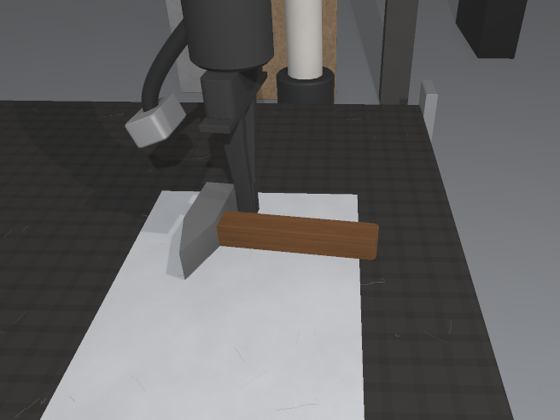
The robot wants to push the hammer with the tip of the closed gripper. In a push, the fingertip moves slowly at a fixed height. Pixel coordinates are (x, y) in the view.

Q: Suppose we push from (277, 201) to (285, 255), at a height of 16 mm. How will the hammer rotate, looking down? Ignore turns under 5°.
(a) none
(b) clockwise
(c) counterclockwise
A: b
